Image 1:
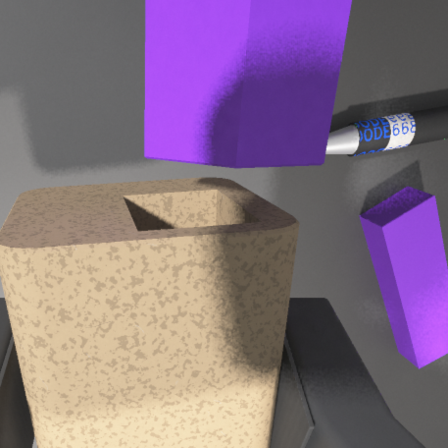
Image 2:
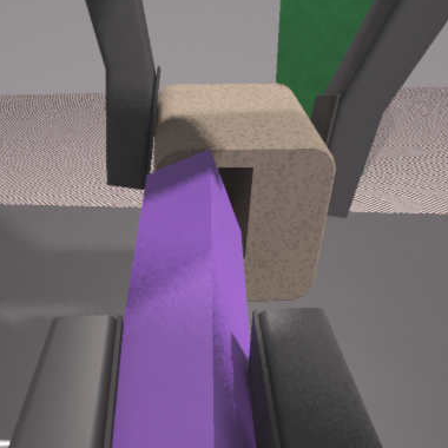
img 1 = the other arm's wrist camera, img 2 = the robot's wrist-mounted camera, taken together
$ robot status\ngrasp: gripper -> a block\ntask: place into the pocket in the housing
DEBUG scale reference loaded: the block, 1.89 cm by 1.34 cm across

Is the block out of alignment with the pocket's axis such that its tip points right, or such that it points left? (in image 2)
Right

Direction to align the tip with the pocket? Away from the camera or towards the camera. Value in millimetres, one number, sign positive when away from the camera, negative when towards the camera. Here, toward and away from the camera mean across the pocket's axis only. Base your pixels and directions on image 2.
6.5

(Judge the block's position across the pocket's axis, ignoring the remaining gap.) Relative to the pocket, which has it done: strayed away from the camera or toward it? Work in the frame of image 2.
toward

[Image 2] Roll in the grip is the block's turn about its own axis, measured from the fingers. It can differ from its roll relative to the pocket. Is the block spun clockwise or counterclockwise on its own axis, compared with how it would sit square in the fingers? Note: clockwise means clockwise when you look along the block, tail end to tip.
Counterclockwise

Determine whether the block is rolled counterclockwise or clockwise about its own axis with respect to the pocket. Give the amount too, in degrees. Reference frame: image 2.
Counterclockwise, 23 degrees

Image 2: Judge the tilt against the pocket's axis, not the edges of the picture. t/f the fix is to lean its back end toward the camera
true

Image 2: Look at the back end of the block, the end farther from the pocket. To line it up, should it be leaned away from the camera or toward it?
Toward it
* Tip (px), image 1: [227, 161]
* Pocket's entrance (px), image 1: [183, 207]
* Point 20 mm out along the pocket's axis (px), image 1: [183, 38]
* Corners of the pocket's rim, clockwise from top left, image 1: [122, 195], [217, 189], [262, 221], [137, 231]
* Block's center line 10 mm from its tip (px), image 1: [235, 68]
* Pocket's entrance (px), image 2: [213, 216]
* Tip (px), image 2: [195, 203]
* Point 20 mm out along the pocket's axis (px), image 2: [221, 261]
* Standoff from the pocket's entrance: 6.6 mm
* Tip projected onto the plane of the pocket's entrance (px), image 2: [194, 190]
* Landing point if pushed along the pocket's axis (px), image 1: [224, 214]

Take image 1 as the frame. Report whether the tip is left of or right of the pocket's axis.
Right

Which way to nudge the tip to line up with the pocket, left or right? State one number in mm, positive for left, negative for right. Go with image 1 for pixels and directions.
5.8
